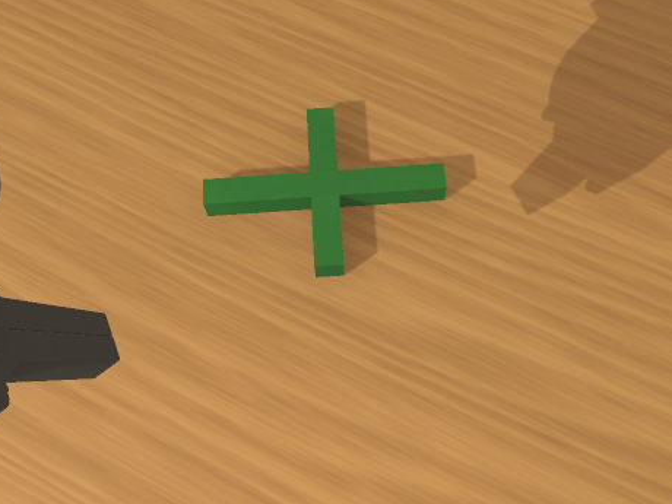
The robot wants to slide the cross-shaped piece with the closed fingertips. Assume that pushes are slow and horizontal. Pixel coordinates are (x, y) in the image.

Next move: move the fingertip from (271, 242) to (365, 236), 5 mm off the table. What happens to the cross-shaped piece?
It slides, and turns counterclockwise by about 30° (seen from above).
